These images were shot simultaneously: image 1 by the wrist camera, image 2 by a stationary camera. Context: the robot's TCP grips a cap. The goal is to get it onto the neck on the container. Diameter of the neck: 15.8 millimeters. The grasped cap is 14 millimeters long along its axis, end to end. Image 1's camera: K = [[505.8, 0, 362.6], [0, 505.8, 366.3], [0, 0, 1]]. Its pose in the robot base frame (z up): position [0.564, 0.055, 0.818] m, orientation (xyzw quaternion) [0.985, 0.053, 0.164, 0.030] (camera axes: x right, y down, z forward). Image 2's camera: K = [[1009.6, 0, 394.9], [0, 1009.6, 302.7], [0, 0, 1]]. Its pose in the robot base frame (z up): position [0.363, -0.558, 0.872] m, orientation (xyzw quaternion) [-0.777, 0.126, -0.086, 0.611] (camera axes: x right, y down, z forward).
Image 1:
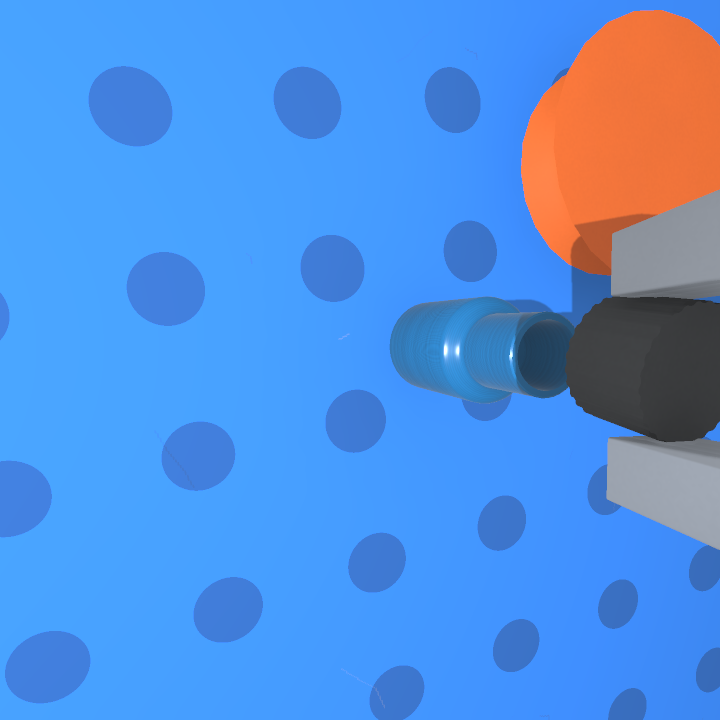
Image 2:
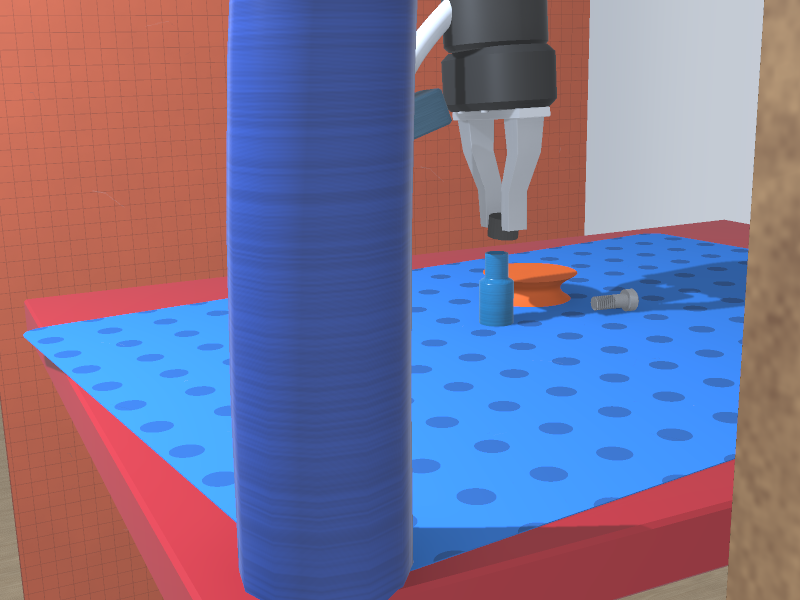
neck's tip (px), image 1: (547,355)
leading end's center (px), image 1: (615,357)
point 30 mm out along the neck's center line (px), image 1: (707,368)
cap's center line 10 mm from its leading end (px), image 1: (670,369)
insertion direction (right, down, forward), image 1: [-0.32, -0.08, 0.94]
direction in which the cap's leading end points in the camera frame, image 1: [-0.35, -0.20, 0.91]
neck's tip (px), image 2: (496,252)
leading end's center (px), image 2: (502,236)
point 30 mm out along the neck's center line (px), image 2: (496,208)
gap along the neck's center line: 11 mm
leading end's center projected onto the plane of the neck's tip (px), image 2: (502,252)
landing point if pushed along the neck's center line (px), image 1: (569,353)
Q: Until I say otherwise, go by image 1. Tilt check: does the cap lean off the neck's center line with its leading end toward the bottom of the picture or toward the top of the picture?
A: up
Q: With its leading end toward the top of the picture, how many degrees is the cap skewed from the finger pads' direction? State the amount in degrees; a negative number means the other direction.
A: 11
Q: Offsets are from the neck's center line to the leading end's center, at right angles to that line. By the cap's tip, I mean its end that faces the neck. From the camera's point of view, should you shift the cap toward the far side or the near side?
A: The near side
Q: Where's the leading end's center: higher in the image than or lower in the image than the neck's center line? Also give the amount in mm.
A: 1 mm higher
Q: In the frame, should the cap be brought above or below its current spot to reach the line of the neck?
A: Below
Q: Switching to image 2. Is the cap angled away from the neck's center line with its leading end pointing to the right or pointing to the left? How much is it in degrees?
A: 5° left
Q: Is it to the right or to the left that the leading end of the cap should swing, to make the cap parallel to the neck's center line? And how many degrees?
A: 5° right
